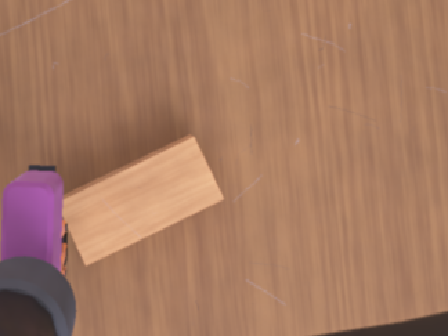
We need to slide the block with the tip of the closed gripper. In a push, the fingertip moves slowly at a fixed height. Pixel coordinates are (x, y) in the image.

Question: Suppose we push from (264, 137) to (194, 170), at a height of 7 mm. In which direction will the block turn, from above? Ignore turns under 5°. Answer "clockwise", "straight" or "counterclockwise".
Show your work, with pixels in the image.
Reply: In the image, it goes mostly left.
The center of mass is at (139, 197).
The push's line passes through the center of mass.
Pushing left, through the center of mass, slides it with almost no turn.
Answer: straight
